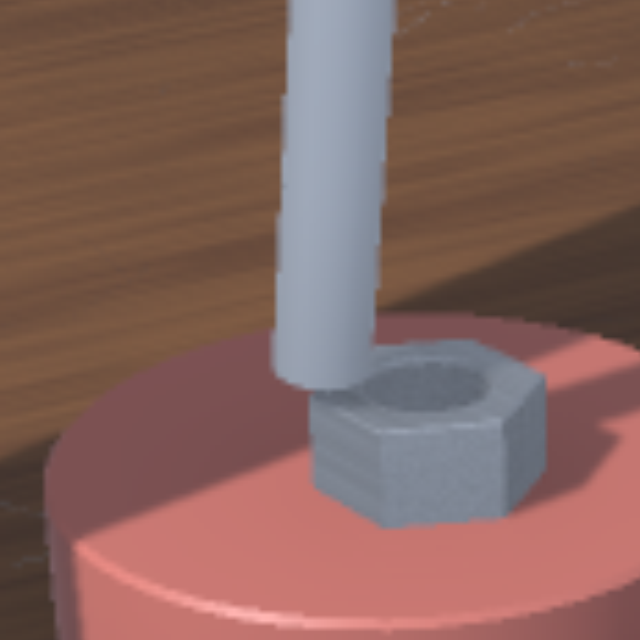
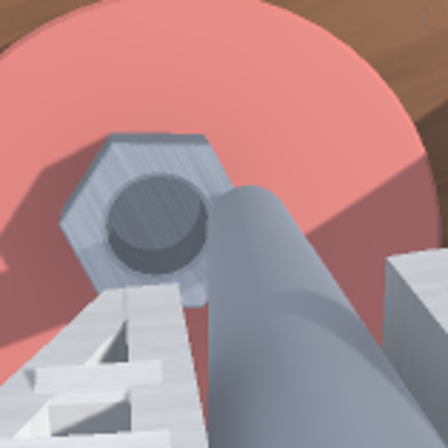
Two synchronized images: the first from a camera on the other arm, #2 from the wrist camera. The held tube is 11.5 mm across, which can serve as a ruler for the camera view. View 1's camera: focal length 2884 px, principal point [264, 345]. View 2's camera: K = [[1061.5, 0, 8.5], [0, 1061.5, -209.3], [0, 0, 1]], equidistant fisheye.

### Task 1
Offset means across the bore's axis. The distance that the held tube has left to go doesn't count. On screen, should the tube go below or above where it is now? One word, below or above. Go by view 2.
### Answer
below
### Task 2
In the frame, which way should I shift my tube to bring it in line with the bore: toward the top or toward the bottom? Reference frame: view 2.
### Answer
bottom
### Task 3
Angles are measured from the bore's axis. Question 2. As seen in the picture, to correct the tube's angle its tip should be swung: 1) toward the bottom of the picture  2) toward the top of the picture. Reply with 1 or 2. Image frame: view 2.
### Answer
2
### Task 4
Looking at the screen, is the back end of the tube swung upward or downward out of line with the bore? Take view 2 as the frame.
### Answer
upward
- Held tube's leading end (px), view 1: [322, 367]
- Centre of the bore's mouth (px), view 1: [427, 382]
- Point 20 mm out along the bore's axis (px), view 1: [421, 223]
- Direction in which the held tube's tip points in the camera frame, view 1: [-0.04, 0.89, 0.46]
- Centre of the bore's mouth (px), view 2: [157, 227]
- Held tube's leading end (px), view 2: [248, 225]
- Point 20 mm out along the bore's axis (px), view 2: [164, 260]
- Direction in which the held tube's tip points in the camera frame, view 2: [0.18, 0.27, 0.95]
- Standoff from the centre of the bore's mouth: 4 mm
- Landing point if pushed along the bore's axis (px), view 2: [244, 220]
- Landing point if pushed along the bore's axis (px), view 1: [323, 395]
